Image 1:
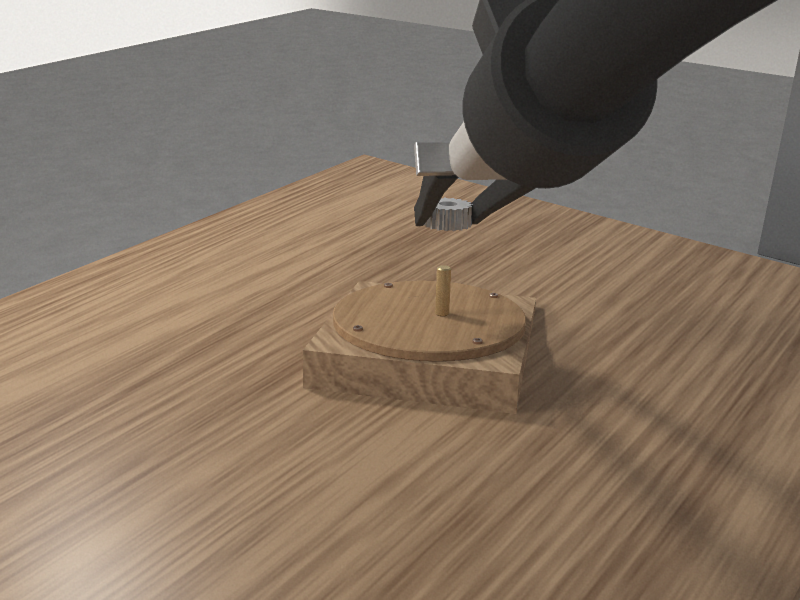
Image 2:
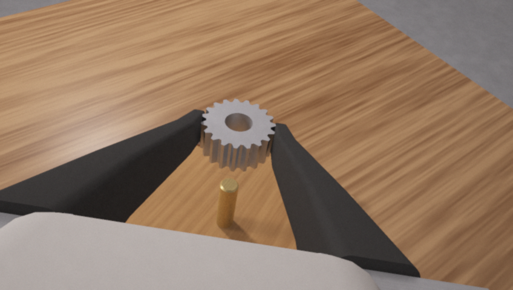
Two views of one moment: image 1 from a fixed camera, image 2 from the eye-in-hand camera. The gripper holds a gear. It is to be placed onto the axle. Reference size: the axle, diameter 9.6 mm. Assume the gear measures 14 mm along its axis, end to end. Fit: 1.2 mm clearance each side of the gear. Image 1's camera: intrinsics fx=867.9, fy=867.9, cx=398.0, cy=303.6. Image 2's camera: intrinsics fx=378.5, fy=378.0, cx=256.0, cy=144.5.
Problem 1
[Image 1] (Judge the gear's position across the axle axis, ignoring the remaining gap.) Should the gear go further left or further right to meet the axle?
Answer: left
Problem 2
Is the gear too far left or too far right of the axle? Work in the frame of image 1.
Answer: right
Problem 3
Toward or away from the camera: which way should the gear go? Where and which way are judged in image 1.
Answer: Away from the camera
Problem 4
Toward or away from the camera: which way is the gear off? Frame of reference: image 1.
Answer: Toward the camera
